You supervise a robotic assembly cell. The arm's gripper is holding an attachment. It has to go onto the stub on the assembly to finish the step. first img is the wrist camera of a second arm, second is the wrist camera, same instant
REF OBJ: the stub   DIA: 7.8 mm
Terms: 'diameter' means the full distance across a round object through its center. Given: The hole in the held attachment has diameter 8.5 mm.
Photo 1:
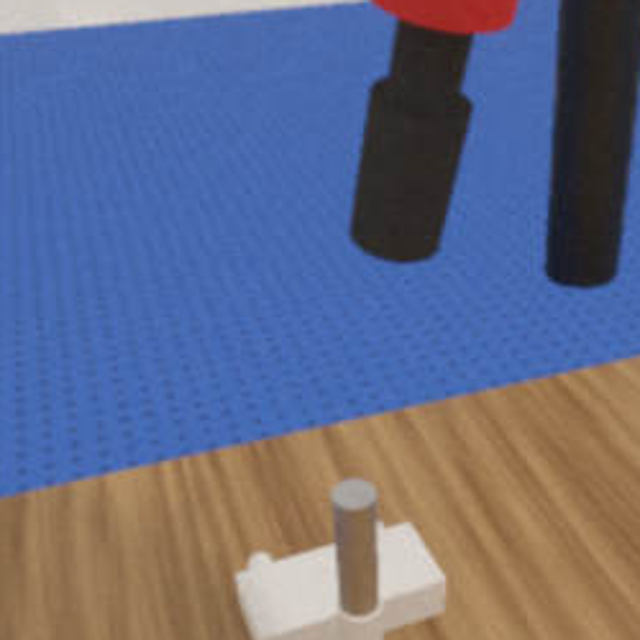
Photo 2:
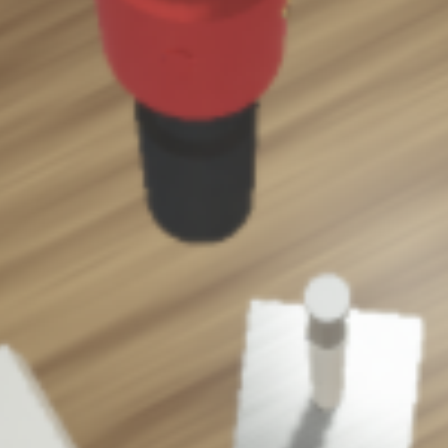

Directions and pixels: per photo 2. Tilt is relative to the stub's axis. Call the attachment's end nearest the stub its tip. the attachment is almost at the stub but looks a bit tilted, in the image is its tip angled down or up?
its tip is angled down.
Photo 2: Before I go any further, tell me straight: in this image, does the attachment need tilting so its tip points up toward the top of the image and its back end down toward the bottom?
Yes
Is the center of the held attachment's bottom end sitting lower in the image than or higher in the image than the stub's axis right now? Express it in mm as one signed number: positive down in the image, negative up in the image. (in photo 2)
-4.9
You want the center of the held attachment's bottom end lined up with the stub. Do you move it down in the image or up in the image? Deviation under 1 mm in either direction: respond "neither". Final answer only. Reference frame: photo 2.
down
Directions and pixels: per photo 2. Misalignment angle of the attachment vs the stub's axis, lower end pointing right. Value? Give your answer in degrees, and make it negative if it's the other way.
-5
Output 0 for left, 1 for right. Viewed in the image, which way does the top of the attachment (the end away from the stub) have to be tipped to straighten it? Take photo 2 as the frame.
0
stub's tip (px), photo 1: (354, 493)
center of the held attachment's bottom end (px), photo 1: (394, 238)
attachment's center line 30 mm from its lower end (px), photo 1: (433, 38)
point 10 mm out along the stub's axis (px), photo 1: (352, 448)
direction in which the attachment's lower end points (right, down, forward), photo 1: [-0.15, 0.68, 0.71]
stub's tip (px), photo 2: (327, 297)
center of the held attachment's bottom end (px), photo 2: (200, 197)
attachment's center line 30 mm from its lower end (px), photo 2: (195, 62)
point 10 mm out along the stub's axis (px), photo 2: (327, 283)
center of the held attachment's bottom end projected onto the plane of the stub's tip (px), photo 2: (226, 269)
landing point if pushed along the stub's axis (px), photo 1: (395, 435)
